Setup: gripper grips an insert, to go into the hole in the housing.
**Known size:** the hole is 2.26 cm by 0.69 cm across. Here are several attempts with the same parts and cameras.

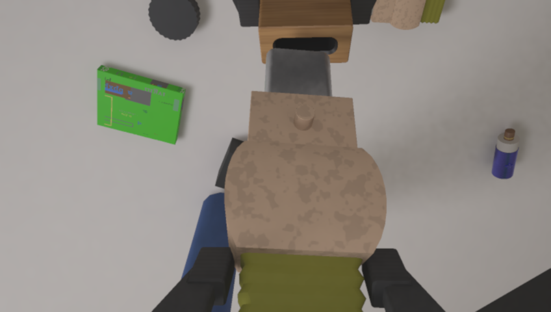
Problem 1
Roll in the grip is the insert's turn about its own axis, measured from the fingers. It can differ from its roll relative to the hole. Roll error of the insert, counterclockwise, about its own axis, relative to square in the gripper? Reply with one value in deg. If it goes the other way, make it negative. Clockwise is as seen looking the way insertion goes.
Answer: -7.2

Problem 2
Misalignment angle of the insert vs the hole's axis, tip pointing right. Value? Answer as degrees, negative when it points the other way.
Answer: 0.0

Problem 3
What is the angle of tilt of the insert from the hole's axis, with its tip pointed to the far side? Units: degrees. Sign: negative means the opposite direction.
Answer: 0.0
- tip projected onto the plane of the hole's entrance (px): (297, 36)
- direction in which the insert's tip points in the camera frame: [0.02, -0.86, 0.51]

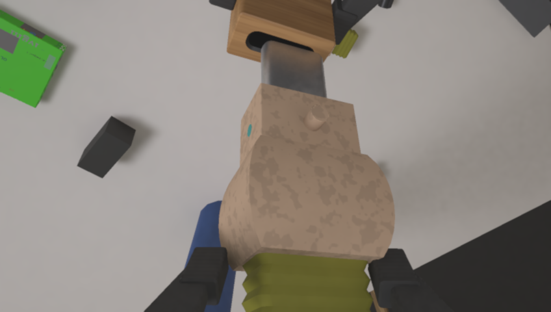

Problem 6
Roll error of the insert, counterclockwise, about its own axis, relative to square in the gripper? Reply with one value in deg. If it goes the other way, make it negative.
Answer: -24.0

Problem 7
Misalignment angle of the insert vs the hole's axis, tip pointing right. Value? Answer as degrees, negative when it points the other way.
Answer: -2.0

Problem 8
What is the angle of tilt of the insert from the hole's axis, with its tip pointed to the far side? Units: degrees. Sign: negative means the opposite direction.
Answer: -2.0
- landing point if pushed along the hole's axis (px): (292, 52)
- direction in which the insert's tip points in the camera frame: [-0.03, -0.87, 0.49]

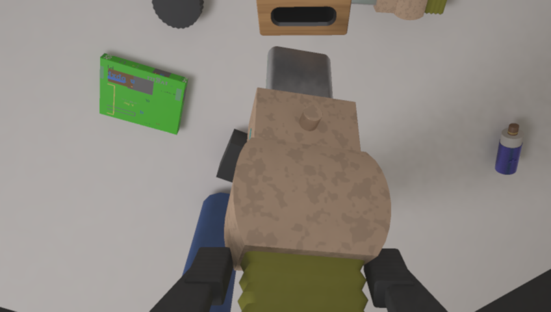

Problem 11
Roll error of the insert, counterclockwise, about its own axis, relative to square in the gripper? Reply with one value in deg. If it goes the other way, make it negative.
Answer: -13.8

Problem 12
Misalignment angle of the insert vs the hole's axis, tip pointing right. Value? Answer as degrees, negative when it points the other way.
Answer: -1.1

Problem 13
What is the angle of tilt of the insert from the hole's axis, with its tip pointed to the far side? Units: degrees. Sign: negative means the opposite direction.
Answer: 0.0
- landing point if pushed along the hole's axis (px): (299, 21)
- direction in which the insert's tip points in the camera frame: [0.02, -0.86, 0.51]

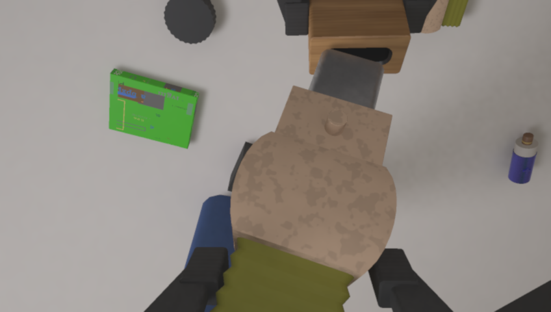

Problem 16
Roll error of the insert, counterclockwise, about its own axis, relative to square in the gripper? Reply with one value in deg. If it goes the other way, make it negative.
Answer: -7.1

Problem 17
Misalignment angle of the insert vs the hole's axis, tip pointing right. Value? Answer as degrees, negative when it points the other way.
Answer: 16.1
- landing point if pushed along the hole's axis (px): (351, 51)
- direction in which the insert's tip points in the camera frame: [0.30, -0.82, 0.48]

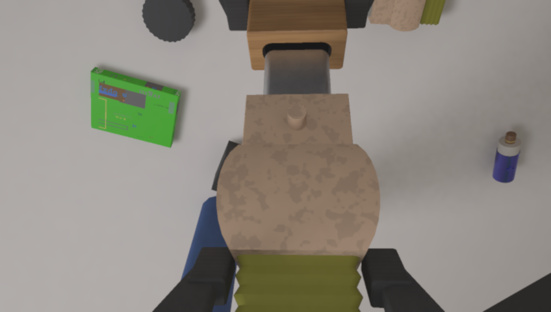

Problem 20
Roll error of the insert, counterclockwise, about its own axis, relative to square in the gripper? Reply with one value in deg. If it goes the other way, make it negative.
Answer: 0.0

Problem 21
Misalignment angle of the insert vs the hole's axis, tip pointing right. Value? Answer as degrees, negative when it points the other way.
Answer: 0.0

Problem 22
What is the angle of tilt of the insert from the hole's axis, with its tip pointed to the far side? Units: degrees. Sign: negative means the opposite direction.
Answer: 0.0
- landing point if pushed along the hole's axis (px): (296, 52)
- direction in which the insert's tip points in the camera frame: [0.02, -0.86, 0.51]

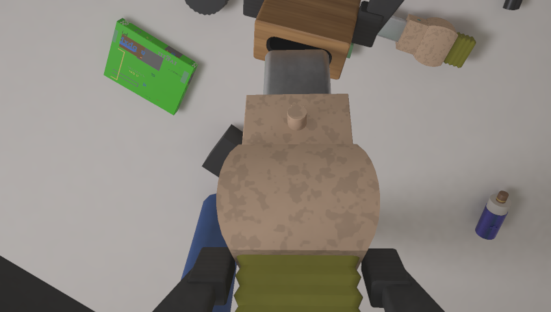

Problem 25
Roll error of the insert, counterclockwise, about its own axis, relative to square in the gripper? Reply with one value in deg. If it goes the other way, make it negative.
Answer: 0.0

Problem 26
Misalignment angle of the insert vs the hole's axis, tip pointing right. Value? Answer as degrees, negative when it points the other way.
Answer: -13.6
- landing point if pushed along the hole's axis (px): (299, 48)
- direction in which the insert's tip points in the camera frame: [0.02, -0.86, 0.51]

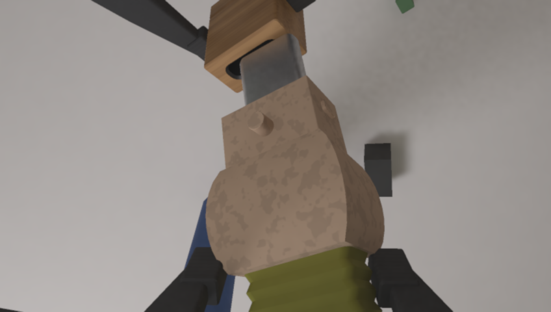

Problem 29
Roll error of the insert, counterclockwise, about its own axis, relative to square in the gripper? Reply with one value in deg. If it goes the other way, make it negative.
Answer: 29.0

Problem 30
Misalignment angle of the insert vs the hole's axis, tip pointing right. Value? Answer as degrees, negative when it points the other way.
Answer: -7.2

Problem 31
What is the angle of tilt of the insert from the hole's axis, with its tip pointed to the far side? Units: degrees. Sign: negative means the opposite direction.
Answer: -4.2
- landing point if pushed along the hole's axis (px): (268, 48)
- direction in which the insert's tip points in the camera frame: [-0.14, -0.87, 0.47]

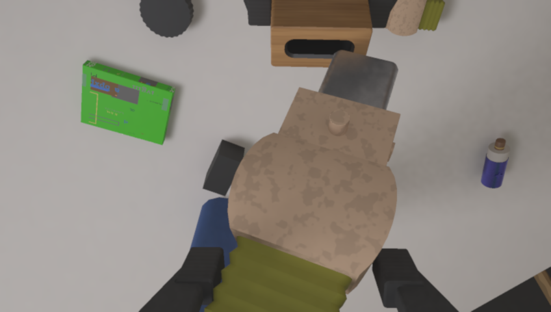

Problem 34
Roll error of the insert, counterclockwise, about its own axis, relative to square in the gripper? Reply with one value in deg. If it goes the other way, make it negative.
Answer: 0.2

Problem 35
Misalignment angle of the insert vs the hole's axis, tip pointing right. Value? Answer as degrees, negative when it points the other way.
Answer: 19.8
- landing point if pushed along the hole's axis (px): (363, 49)
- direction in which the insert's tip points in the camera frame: [0.36, -0.81, 0.46]
